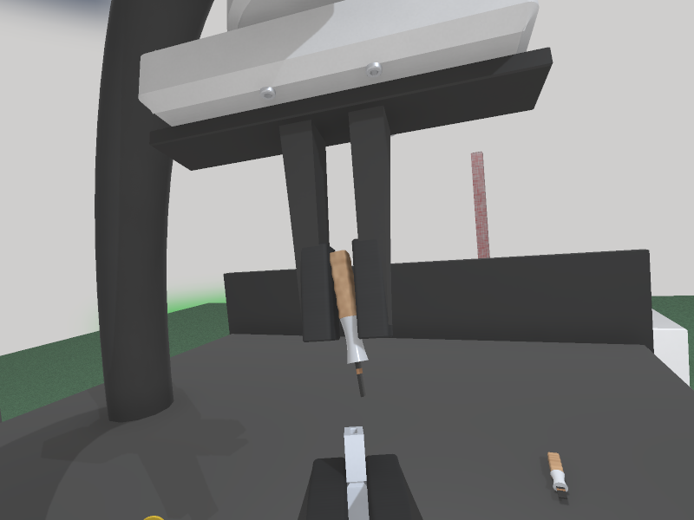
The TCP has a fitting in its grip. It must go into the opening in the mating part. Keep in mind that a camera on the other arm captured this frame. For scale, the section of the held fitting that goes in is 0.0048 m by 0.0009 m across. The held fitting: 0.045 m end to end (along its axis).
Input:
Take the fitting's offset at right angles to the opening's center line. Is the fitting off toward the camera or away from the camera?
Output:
away from the camera
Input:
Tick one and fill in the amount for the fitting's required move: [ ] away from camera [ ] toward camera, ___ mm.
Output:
Toward camera, 10 mm
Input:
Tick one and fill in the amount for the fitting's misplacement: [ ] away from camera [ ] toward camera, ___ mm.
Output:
Away from camera, 10 mm
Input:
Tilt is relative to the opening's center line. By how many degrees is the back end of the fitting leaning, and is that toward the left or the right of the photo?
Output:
6°, toward the left.
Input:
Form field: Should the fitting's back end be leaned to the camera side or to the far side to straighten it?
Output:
The back end should be leaned 4° to the camera side.
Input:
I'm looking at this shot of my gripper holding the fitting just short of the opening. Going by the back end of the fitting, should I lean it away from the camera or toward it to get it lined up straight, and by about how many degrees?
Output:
Toward the camera, 4°
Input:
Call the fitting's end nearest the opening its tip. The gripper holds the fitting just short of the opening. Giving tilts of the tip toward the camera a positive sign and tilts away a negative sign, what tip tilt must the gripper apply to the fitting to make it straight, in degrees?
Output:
-4°
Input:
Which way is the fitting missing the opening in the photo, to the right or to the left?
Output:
It's missing it to the right.
